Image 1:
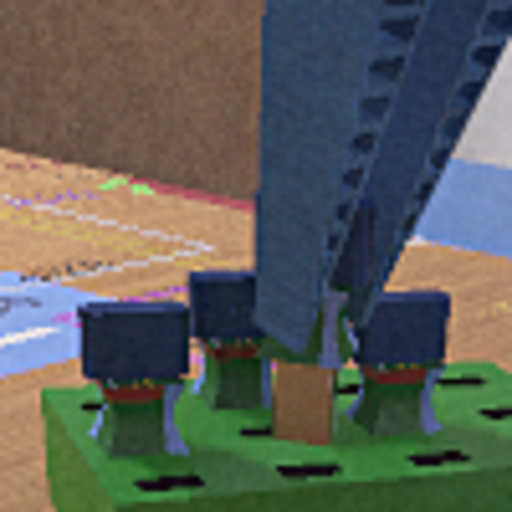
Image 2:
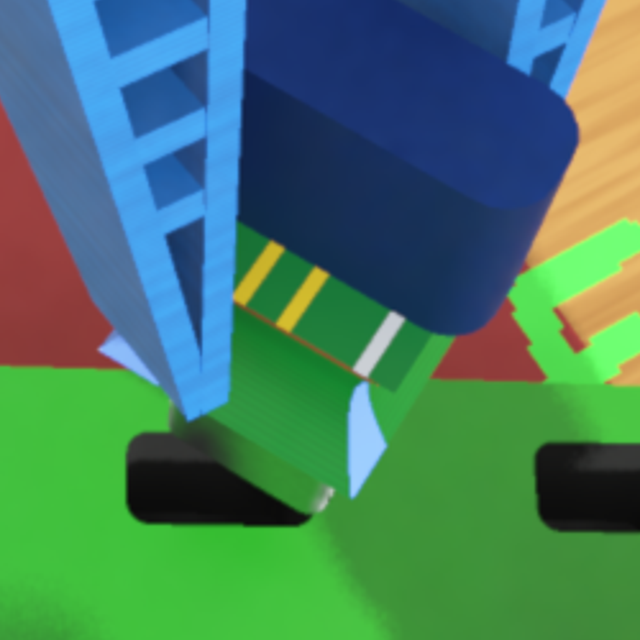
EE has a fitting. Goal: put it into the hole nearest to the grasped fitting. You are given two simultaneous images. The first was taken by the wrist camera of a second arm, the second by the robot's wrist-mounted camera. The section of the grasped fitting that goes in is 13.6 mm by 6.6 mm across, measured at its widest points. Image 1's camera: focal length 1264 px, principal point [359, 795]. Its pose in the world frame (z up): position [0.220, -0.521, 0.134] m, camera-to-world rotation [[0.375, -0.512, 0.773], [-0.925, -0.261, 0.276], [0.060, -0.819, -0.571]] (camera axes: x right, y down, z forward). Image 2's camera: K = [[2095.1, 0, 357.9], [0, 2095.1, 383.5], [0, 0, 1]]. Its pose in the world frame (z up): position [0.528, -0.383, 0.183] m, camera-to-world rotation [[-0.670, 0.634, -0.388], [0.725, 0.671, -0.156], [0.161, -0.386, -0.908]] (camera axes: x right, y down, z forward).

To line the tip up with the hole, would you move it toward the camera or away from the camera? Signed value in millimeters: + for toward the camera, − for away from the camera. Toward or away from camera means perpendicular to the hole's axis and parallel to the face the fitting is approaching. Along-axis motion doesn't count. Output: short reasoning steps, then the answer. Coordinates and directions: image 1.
Image 1: tip at [302, 437], hole at [309, 470]
Image 2: tip at [259, 442], hole at [220, 479]
Let g be the gap along the axis, d the offset away from image 1's camera, and s the offset to the right in image 1
s ≈ -2.0 mm
In image 1 it looks 7.0 mm out along the axis: 0.94 g + 0.35 d = 7.0
In image 2 it looks 3.4 mm out along the axis: 0.36 g - 0.93 d + 0.09 s = 3.4
Solving: g = 7.8 mm, d = -0.8 mm
So: -0.8
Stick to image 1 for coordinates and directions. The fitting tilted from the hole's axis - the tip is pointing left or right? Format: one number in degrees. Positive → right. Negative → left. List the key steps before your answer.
Tip at [302, 437]
20 mm back along its center line: [307, 348]
If it were straight, that would be at [305, 346]
The difference has a component of 1.8 px right
At about 4.67 px/mm, that's 1.8 / 4.67 = 0.4 mm
Its top leans asin(0.4 / 20) = 1° that way, so its tip points left
So: -1
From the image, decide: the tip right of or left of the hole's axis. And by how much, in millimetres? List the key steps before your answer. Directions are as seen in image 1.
Tip at [302, 437], hole at [309, 470]
Gap along the axis ≈ 7.8 mm
Pushed straight in, it lands at [301, 471]
Its miss has a component of 8.6 px left
Scale that way ≈ 4.4 px/mm
Offset = 8.6 / 4.4 = 2.0 mm
So: 2.0 mm left
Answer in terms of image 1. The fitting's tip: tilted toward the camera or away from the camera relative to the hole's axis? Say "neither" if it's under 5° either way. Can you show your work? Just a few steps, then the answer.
If it were straight, the fitting would be seen about 71° from end-on
It's seen about 68° from end-on
Its top leans 71 - 68 = 3° toward the camera, so its tip points away from the camera
So: neither
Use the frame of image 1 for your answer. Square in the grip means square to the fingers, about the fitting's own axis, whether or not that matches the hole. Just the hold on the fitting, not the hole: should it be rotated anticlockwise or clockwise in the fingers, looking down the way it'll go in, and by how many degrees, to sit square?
Clockwise, 27°
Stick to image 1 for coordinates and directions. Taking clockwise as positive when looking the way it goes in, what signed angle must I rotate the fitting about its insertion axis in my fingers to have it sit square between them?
27°
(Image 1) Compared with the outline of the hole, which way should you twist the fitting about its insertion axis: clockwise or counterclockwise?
Twist it counterclockwise.
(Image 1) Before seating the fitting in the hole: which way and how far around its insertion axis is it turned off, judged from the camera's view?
clockwise 32°
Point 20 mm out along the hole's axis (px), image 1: [313, 382]
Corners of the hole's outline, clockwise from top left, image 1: [273, 467], [333, 461], [346, 473], [284, 479]
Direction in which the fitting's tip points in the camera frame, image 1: [-0.08, 0.79, 0.61]
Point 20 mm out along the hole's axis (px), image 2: [250, 380]
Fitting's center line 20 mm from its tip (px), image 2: [295, 319]
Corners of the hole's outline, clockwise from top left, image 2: [126, 430], [313, 435], [316, 528], [125, 524]
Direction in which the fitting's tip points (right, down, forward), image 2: [-0.16, 0.44, 0.88]
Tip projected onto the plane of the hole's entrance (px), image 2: [248, 478]
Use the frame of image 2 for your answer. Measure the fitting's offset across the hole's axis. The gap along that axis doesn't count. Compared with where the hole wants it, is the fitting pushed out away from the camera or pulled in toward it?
Pushed out
